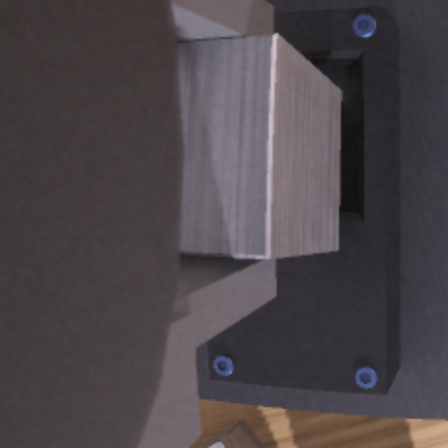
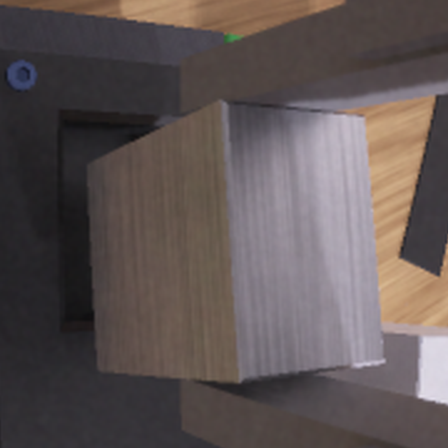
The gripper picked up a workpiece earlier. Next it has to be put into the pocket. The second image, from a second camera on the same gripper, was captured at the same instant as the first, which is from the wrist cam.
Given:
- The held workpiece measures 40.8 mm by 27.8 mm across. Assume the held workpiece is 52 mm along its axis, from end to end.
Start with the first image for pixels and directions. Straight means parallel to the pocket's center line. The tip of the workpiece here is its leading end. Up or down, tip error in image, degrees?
Down 5°

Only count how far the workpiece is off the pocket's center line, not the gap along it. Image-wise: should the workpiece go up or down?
Up

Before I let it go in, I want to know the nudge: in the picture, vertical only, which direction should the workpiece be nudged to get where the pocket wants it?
Up
